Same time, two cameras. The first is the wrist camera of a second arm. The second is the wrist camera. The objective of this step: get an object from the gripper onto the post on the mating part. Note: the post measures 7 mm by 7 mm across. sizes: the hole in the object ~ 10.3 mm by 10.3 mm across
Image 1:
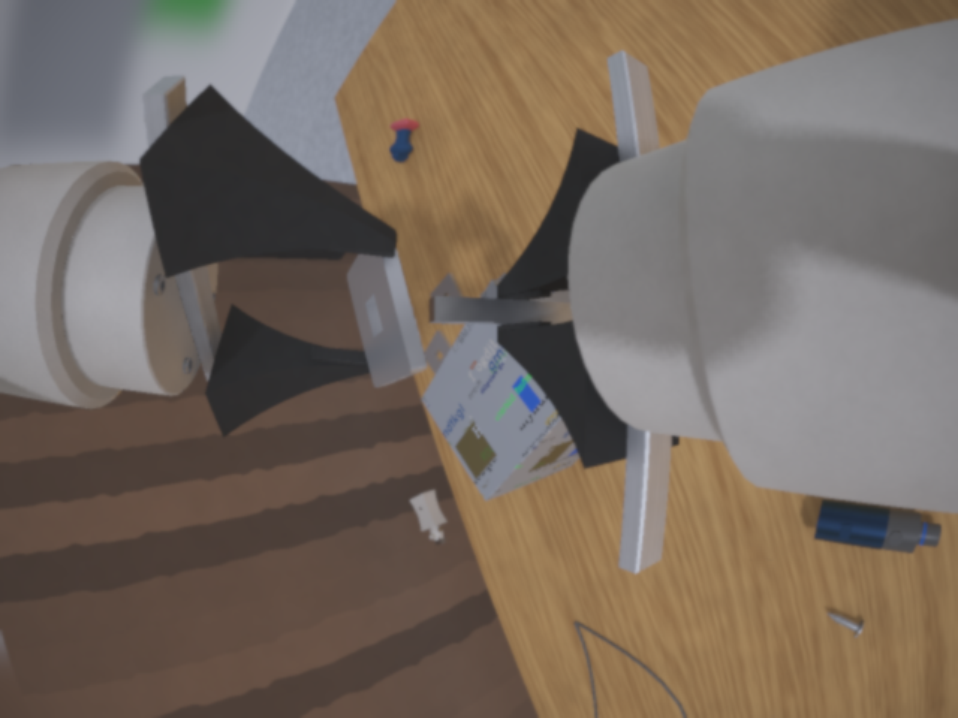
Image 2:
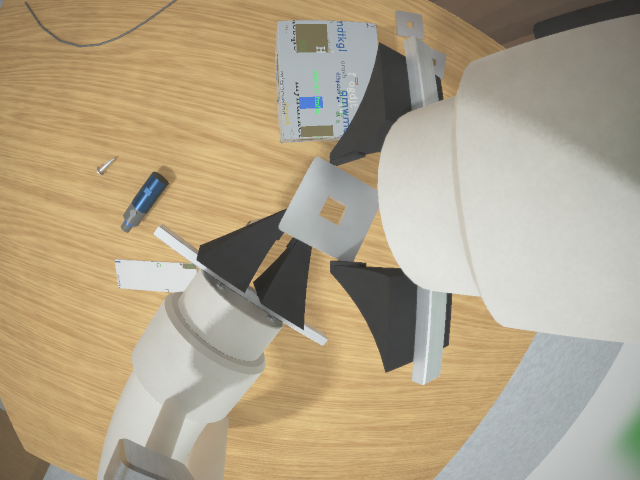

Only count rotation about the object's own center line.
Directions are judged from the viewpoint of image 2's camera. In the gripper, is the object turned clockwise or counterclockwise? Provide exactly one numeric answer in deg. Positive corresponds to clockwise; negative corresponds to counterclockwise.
27
